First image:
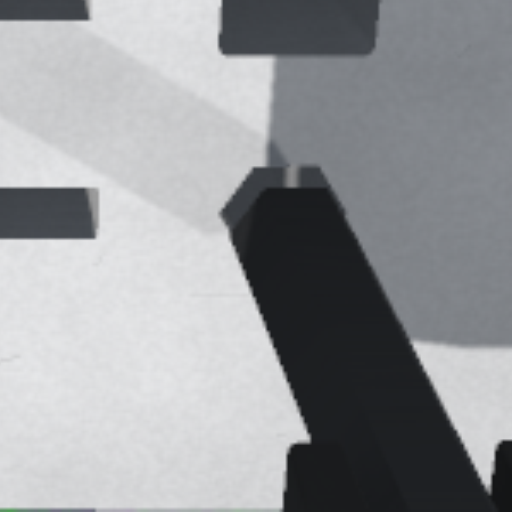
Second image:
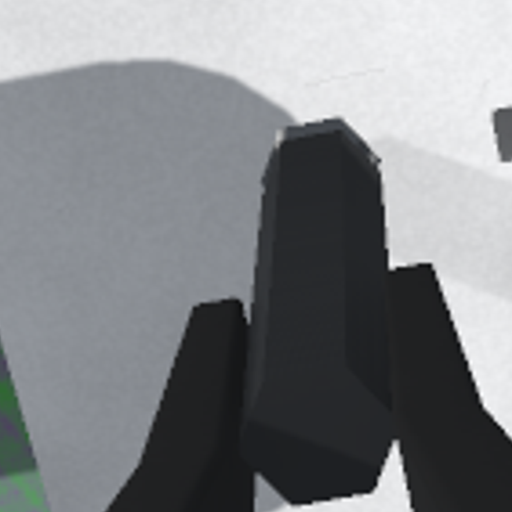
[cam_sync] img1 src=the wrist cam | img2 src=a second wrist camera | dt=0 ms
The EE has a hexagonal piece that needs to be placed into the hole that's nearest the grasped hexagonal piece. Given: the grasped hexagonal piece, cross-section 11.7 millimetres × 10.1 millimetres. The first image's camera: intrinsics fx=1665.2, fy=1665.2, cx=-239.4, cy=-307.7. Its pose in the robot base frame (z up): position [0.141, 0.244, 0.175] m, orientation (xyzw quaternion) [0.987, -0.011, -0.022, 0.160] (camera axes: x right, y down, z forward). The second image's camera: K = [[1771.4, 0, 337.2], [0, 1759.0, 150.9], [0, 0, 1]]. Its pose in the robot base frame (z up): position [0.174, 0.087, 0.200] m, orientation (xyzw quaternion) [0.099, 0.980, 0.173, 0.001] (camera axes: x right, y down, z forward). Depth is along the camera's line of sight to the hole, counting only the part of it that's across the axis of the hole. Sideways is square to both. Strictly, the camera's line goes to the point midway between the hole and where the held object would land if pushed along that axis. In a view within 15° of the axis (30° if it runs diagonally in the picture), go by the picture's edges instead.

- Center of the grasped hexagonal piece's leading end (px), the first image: (291, 234)
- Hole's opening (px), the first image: (282, 213)
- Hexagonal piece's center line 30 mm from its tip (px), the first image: (405, 482)
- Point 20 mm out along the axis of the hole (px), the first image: (344, 360)
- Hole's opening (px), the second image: (320, 171)
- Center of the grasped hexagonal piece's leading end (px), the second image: (321, 183)
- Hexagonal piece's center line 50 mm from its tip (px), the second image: (318, 437)
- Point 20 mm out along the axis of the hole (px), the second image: (325, 251)
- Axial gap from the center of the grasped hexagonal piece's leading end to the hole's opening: 3.2 mm
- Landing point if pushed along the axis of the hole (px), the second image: (320, 171)
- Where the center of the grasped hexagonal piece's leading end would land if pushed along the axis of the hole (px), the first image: (282, 213)

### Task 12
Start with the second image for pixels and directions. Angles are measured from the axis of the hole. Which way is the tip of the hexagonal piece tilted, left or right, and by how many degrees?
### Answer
Right, 2 degrees
